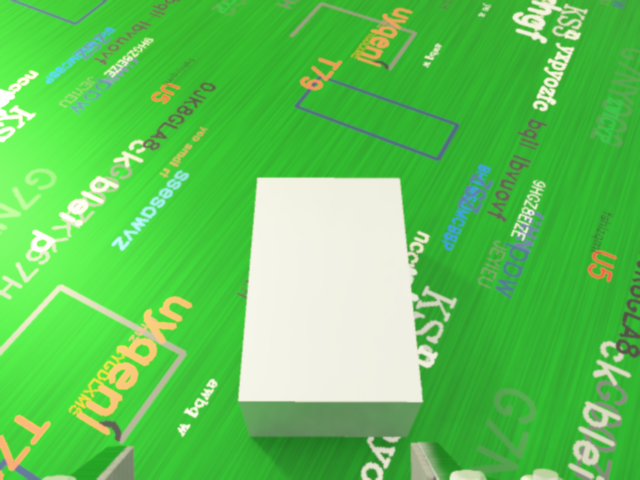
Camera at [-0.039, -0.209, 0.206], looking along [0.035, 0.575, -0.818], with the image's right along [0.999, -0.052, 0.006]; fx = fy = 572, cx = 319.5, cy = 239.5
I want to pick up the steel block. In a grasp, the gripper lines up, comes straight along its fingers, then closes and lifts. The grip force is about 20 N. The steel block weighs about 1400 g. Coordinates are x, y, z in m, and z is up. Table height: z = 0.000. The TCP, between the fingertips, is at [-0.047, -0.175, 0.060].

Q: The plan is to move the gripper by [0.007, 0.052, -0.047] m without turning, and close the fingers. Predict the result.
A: A finger hits the steel block on the way in.

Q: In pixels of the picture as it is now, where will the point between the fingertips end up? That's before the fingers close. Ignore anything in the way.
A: [300, 352]

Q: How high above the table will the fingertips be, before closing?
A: 0.013 m
